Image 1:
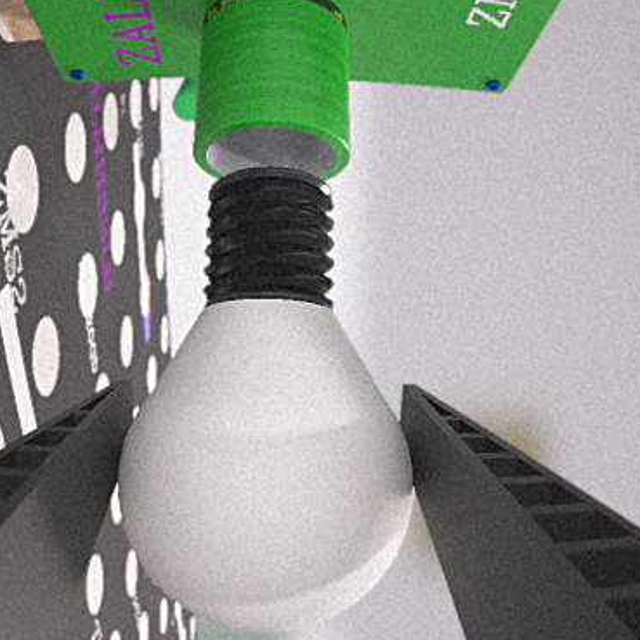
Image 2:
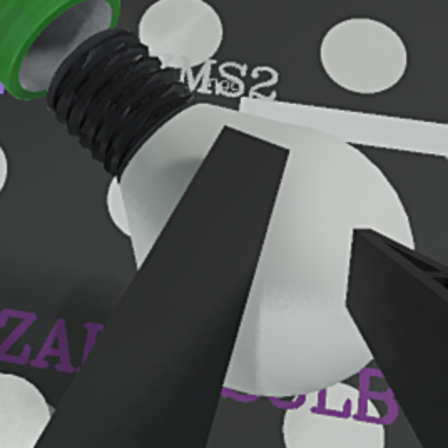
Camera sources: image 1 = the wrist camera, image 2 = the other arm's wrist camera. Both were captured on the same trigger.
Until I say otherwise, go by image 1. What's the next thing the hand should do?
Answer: It's lined up and straight, so slide it straight in.
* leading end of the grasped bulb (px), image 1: (270, 191)
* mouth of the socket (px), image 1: (271, 158)
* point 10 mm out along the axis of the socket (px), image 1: (270, 202)
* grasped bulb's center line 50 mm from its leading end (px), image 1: (266, 440)
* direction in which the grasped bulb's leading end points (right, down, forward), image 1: [0.01, -0.99, 0.17]
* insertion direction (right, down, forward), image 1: [0.01, -0.99, 0.17]
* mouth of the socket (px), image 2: (66, 46)
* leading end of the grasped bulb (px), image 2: (87, 68)
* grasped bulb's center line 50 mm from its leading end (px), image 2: (243, 228)
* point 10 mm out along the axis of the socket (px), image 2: (94, 76)
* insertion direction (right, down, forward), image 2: [-0.65, -0.70, 0.29]
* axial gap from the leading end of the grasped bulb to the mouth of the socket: 7 mm
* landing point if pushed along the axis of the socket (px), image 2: (66, 46)
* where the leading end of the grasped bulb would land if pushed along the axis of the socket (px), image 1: (271, 158)
